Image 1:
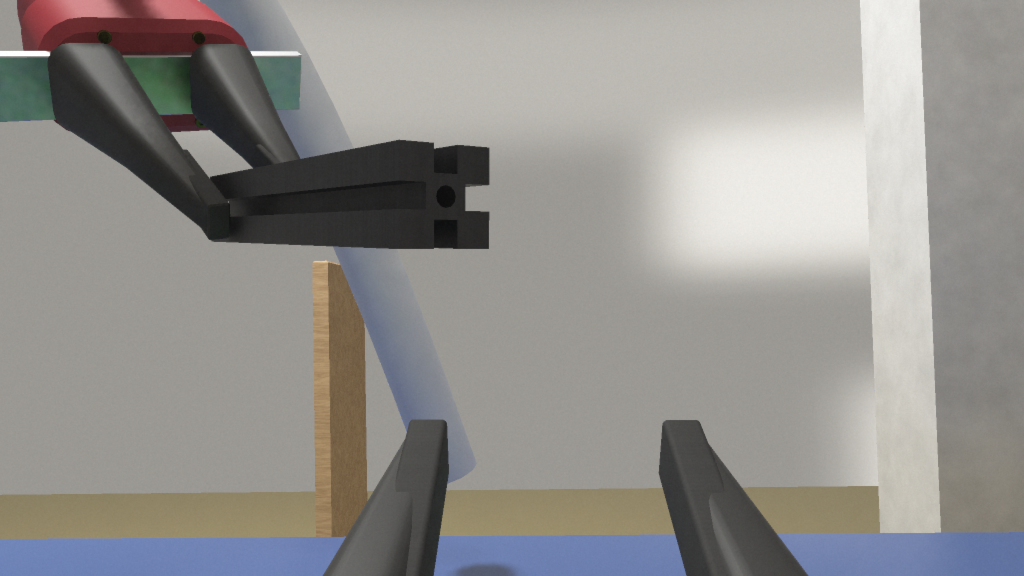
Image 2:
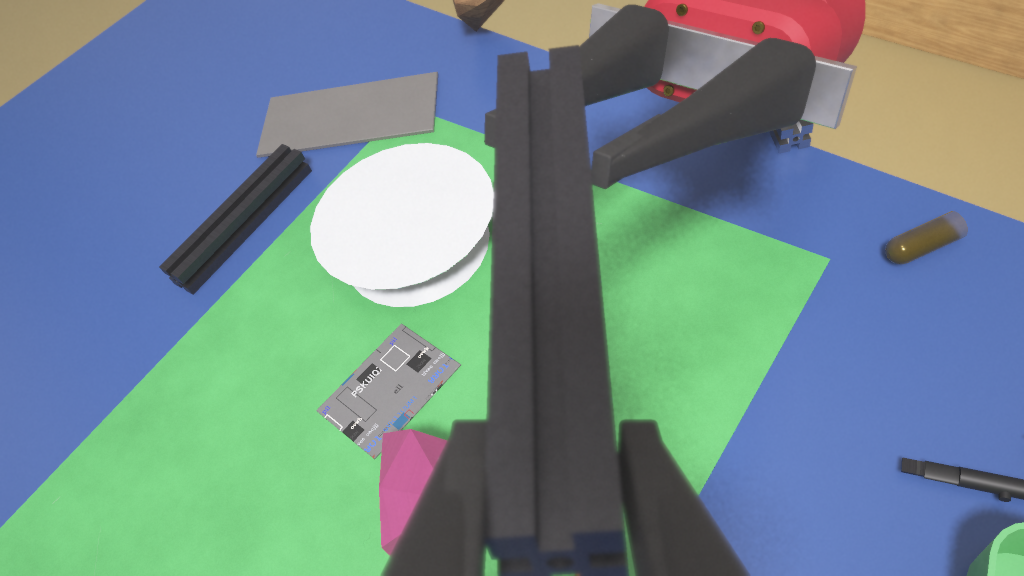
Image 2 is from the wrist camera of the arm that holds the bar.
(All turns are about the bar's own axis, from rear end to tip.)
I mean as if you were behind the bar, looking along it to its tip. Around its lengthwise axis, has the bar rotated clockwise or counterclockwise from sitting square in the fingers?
counterclockwise
